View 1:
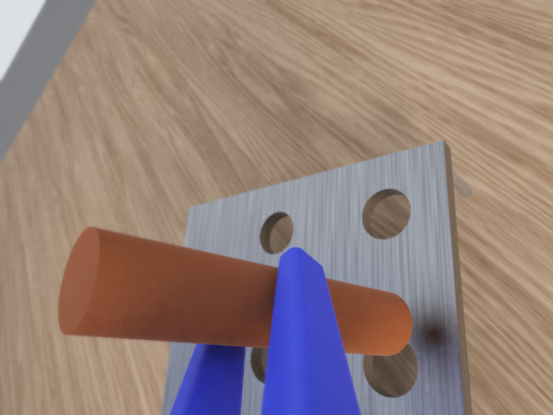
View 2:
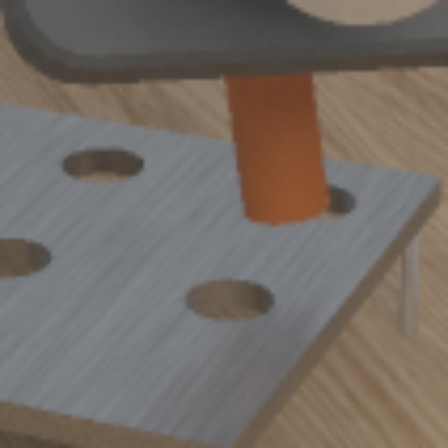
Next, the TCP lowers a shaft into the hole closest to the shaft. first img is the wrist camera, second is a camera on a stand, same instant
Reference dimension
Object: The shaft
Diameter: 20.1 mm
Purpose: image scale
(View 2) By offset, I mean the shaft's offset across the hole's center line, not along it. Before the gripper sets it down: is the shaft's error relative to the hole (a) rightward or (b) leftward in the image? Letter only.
a
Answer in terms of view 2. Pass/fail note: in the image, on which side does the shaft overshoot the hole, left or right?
Right
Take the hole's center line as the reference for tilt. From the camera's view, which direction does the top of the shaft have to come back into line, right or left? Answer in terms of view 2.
Right
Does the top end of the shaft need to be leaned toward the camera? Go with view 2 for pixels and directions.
Yes
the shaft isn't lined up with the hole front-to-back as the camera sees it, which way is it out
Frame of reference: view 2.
back, away from the camera
